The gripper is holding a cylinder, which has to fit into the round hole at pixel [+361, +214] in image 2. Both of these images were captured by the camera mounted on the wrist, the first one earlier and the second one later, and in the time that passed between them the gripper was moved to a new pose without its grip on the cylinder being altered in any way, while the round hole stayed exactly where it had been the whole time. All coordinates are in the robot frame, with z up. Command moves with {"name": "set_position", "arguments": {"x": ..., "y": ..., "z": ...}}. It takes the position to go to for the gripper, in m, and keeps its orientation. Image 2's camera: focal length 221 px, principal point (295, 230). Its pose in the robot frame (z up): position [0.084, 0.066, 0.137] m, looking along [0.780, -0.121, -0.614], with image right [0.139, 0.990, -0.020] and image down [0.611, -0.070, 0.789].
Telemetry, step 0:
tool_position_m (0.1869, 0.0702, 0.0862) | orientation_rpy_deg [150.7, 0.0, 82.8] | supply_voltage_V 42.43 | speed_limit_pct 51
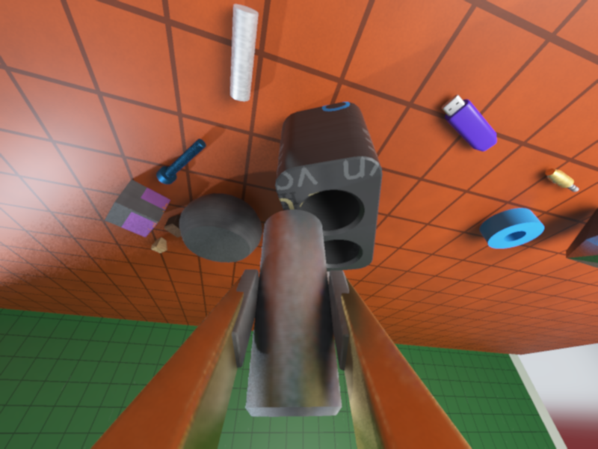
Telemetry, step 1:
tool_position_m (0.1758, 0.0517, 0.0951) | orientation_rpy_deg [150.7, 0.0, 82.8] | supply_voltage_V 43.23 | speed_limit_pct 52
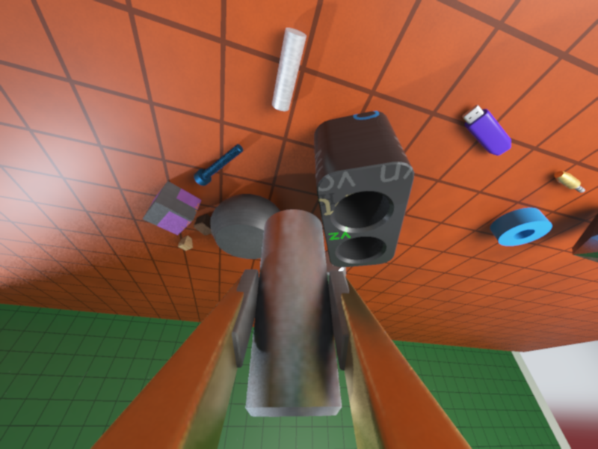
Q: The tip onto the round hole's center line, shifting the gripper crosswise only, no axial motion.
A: {"name": "set_position", "arguments": {"x": 0.1816, "y": 0.0900, "z": 0.0951}}

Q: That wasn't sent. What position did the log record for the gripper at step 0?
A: (0.1869, 0.0702, 0.0862)

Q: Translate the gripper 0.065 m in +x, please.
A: {"name": "set_position", "arguments": {"x": 0.2408, "y": 0.0517, "z": 0.0951}}
